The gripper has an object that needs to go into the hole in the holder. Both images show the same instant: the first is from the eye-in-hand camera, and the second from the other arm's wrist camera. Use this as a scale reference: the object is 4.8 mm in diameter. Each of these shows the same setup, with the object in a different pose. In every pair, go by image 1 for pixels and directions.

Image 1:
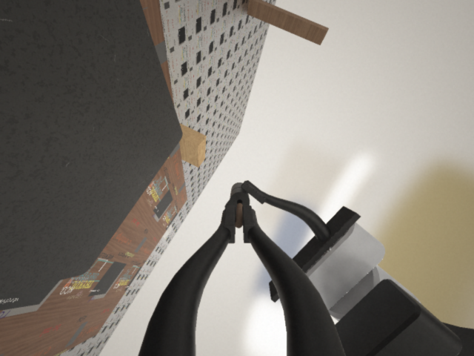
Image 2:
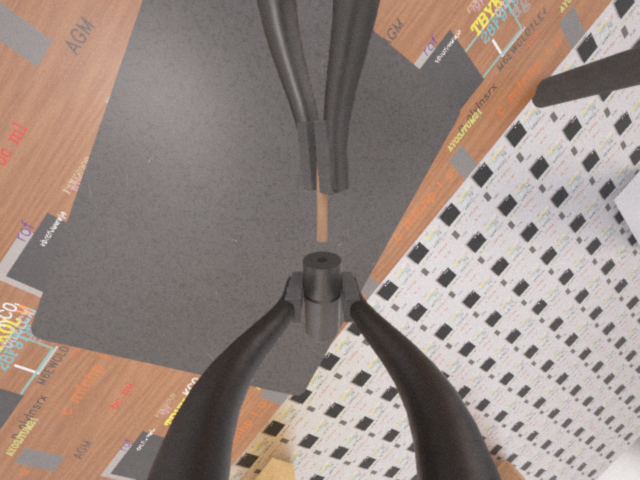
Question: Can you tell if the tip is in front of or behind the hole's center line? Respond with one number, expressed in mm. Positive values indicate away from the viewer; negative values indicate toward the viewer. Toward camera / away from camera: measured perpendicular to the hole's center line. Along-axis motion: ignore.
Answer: 0

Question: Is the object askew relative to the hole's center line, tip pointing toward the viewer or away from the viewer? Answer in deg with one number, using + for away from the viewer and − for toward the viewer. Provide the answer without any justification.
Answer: 2

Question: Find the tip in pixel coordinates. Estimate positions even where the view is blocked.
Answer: [239, 205]

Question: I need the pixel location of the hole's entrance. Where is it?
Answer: [239, 202]

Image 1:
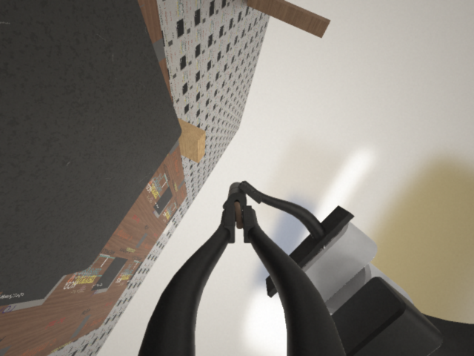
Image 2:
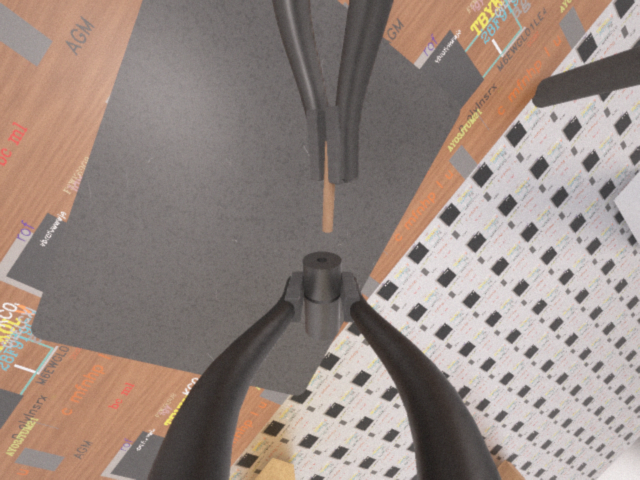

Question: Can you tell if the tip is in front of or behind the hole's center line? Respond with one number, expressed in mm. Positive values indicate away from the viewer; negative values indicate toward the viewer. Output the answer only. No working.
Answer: -3

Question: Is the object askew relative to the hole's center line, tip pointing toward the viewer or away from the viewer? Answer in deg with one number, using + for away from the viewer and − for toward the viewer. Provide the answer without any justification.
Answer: 0

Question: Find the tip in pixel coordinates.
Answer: [236, 204]

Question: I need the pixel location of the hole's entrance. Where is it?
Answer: [237, 202]

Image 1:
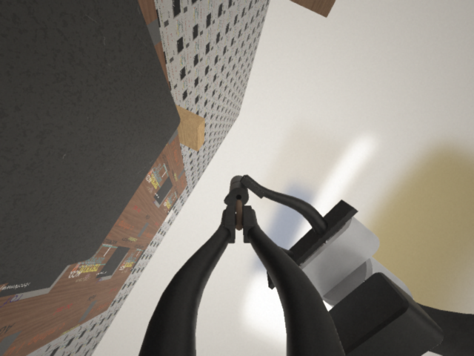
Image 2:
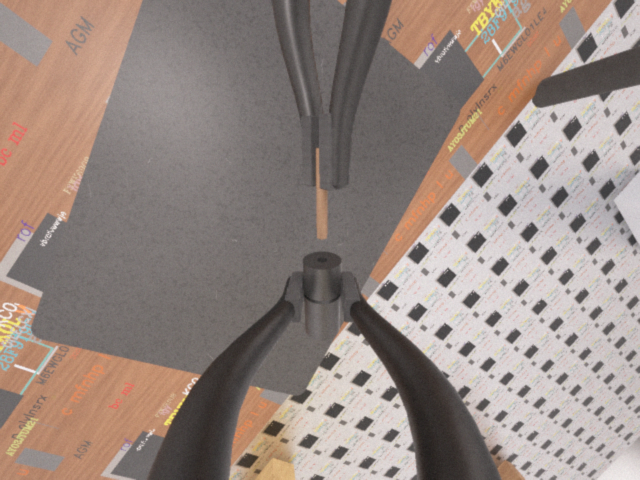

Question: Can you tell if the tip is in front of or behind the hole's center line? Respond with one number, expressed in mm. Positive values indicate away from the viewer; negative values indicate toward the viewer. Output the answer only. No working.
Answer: 0

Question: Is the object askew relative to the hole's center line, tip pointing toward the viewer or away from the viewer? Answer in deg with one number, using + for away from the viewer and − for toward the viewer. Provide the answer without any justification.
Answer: 0

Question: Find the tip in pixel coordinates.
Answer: [238, 202]

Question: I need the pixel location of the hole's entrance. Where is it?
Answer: [238, 197]

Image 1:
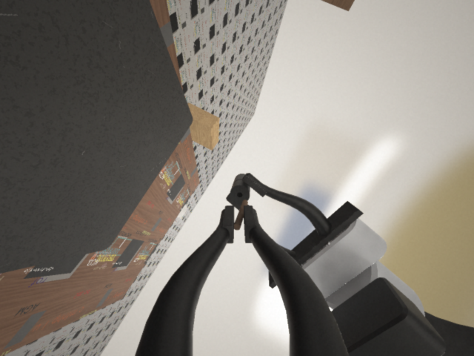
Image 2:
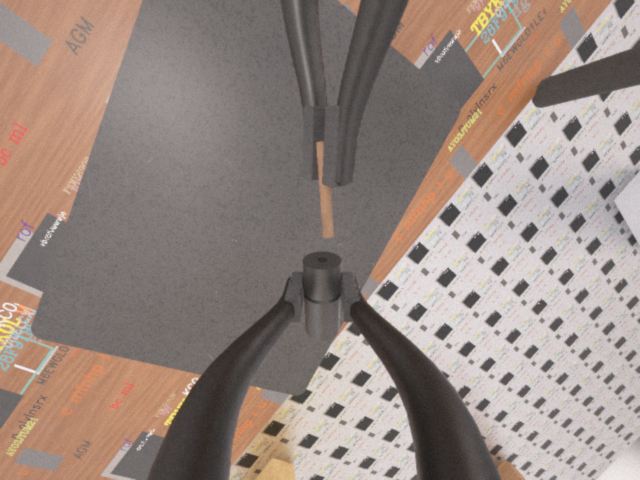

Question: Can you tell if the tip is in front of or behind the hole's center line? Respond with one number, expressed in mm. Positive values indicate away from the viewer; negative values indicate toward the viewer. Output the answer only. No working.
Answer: 0

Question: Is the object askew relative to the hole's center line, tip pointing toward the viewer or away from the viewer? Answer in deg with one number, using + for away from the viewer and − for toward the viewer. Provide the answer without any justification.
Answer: -1

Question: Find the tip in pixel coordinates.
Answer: [245, 202]

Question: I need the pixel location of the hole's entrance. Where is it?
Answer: [239, 194]

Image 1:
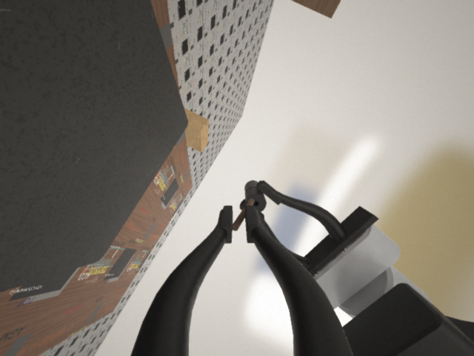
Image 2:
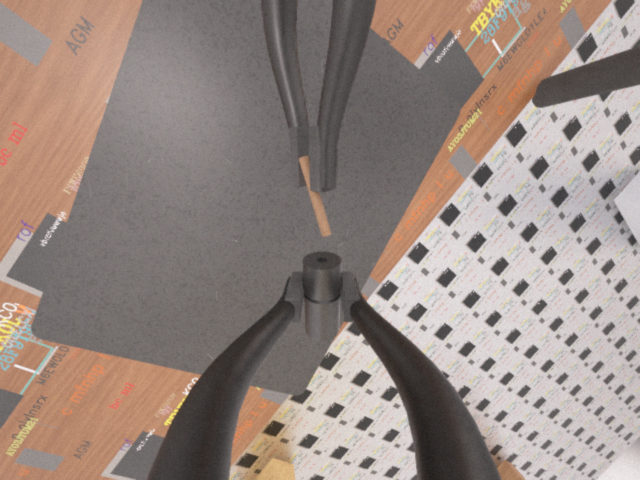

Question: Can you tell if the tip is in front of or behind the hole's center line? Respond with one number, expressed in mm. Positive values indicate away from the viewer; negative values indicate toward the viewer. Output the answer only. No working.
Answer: -7

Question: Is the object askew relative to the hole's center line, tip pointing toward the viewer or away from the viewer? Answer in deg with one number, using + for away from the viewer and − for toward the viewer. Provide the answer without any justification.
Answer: -1

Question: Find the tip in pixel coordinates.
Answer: [251, 201]

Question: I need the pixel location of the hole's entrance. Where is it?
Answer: [255, 203]
